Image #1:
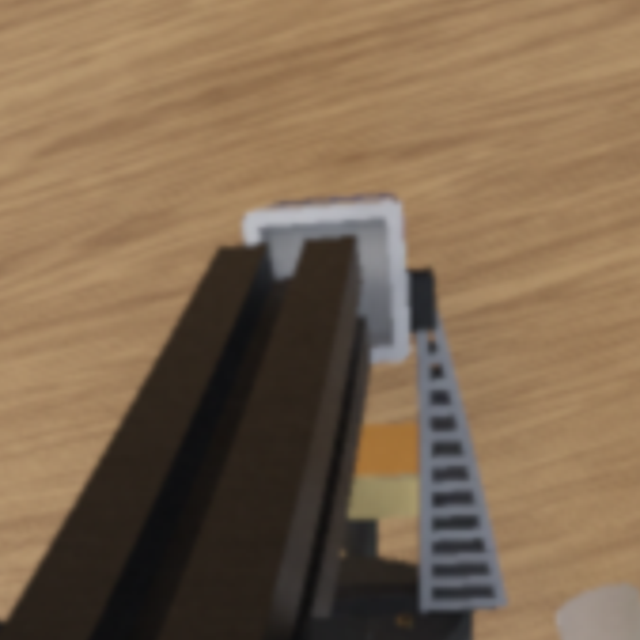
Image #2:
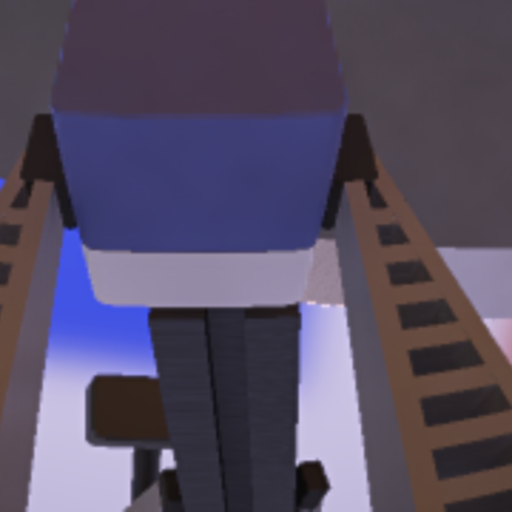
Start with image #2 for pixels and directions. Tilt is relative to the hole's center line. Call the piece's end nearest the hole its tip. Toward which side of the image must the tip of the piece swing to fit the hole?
Right
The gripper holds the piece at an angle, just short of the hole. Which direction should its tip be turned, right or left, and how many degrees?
Right, 4 degrees
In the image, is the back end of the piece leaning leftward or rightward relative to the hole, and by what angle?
Rightward, 4°
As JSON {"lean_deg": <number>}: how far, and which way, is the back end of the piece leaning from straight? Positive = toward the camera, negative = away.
{"lean_deg": 17}
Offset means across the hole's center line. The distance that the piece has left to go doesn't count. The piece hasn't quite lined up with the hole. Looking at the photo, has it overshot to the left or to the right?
It has overshot to the right.
